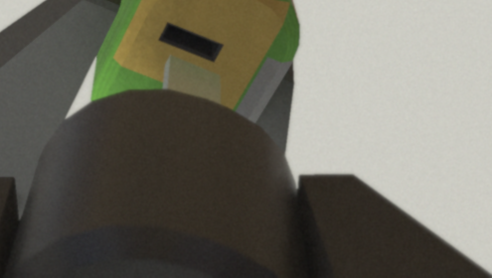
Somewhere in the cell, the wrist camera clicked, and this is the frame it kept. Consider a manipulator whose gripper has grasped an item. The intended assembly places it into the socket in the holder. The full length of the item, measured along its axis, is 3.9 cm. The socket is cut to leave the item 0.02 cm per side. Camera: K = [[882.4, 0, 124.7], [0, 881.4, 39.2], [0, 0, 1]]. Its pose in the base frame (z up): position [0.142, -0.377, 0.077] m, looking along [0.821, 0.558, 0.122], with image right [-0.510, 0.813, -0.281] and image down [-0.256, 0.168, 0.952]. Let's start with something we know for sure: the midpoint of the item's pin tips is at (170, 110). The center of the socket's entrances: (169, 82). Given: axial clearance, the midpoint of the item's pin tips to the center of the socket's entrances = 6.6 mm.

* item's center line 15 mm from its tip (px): (163, 187)
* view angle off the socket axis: 32°
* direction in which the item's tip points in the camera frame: [0.09, -0.47, 0.88]
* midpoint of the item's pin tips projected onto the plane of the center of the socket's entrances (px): (170, 81)
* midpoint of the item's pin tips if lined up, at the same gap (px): (169, 112)
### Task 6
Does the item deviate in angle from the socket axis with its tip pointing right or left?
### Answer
right
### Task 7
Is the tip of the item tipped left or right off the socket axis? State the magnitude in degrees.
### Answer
right, 2°
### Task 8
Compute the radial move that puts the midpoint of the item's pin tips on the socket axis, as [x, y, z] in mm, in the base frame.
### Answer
[0.1, 0.0, 0.2]
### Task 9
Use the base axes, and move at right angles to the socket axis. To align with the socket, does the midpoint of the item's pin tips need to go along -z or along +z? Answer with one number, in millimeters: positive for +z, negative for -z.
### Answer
+0.2
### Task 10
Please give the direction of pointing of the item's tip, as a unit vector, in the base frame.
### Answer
[0.80, 0.48, -0.36]
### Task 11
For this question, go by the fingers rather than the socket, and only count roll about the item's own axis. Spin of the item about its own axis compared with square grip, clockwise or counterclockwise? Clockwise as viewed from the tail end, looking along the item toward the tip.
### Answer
clockwise
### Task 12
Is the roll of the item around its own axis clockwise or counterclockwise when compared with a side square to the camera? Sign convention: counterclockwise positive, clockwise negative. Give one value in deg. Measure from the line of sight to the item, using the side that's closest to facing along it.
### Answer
-20
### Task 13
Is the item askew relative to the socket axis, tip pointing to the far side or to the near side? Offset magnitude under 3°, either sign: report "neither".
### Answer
neither
